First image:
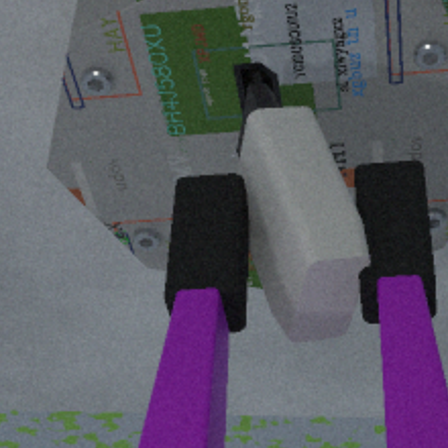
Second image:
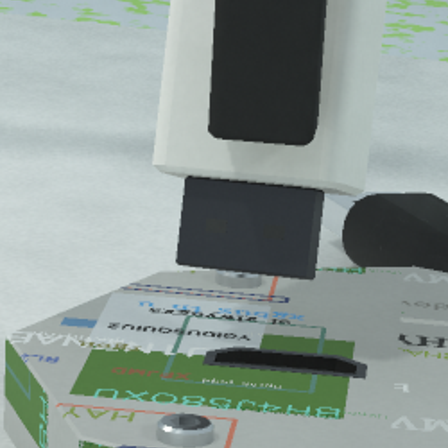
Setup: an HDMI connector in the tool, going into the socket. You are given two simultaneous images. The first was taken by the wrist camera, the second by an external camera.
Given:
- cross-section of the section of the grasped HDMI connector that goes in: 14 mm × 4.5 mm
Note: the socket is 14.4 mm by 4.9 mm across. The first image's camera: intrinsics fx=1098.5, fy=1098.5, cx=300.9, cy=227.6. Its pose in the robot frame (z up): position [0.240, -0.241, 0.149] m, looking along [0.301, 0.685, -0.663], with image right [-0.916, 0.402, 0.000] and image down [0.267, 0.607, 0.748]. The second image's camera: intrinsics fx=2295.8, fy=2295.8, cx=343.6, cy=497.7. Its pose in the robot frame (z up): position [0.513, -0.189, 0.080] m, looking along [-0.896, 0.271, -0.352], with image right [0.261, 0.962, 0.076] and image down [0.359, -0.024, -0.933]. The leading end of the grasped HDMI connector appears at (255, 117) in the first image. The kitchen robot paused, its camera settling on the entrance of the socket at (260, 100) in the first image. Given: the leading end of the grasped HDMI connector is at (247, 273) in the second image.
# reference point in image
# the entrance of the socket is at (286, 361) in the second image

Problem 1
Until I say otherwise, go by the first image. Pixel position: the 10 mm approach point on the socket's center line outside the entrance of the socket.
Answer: (259, 142)
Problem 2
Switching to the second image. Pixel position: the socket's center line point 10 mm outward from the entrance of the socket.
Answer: (293, 266)
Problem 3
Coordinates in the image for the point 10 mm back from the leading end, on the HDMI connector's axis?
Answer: (259, 173)
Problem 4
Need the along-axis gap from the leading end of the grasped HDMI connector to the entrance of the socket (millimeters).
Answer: 8.9 mm
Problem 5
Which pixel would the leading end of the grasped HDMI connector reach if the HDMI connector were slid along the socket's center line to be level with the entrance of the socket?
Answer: (242, 357)
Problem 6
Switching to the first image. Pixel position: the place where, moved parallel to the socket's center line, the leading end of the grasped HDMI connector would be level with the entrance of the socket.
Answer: (256, 80)
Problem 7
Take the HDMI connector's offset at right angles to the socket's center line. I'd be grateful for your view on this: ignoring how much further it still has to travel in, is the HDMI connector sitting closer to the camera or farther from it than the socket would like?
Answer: closer
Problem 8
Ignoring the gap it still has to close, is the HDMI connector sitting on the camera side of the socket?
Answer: Yes
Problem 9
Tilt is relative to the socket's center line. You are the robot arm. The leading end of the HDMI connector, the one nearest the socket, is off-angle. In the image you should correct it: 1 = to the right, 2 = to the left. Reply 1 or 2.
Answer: 1
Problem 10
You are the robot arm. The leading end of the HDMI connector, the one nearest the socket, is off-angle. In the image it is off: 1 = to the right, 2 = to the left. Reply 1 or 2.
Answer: 2
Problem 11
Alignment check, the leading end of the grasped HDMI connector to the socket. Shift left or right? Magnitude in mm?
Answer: right, 0.7 mm
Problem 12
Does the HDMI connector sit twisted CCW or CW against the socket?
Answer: It sits twisted 17° CW.
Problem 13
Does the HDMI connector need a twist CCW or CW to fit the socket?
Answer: It needs a 17° twist CCW.
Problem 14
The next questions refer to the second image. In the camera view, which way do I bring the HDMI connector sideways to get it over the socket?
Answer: To the right
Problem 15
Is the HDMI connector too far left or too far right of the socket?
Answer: left
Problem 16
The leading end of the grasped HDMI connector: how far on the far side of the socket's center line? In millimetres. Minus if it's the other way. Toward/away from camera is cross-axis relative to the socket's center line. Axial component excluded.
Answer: 0.2
